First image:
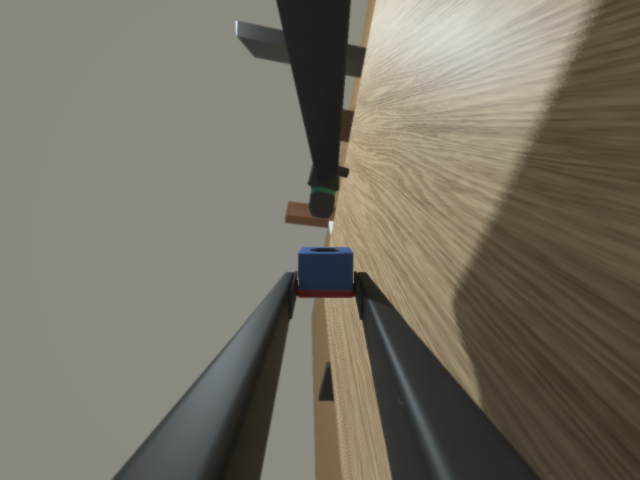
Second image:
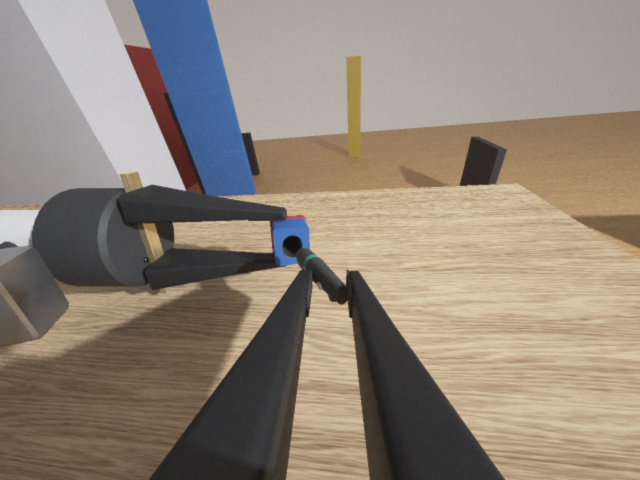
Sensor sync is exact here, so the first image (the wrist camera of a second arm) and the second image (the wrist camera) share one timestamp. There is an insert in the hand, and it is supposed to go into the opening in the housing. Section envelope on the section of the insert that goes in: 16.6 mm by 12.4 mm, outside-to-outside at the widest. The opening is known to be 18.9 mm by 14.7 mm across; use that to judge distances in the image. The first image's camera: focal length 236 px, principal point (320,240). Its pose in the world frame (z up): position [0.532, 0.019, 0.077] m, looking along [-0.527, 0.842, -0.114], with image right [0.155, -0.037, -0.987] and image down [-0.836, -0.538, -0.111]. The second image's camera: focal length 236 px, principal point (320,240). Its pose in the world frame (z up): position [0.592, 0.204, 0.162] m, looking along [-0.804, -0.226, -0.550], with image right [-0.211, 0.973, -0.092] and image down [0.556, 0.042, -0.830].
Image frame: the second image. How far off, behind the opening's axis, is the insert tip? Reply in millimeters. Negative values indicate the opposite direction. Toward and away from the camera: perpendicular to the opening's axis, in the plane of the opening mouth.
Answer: -2.3
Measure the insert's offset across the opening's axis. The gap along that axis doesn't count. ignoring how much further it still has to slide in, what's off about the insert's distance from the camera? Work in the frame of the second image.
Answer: it's too close
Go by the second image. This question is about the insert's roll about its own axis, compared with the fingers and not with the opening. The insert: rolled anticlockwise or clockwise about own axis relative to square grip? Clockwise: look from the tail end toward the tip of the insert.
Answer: Anticlockwise
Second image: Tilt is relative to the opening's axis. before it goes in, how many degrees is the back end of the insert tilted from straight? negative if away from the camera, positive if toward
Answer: -11°
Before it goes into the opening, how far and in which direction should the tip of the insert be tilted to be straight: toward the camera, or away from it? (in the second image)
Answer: 11° away from the camera
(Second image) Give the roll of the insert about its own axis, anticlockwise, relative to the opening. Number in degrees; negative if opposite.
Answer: 17
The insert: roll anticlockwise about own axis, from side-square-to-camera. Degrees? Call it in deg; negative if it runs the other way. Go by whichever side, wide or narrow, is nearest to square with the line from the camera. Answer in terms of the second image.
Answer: -19
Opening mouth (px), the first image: (325,249)
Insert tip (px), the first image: (320,215)
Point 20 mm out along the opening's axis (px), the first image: (325,218)
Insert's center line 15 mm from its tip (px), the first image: (322,194)
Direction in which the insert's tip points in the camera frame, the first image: [-0.10, 0.97, -0.23]
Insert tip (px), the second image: (301,255)
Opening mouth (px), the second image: (292,246)
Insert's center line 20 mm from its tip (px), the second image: (316,269)
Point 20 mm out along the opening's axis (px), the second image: (295,258)
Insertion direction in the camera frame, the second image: [-0.23, -0.41, 0.88]
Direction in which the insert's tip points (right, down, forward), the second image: [-0.55, -0.44, 0.71]
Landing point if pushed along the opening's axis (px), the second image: (297,242)
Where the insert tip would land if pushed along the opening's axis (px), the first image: (320,248)
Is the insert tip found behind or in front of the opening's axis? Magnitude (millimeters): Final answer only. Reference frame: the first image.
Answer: 4.2 mm behind
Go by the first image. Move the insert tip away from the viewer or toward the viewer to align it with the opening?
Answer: Toward
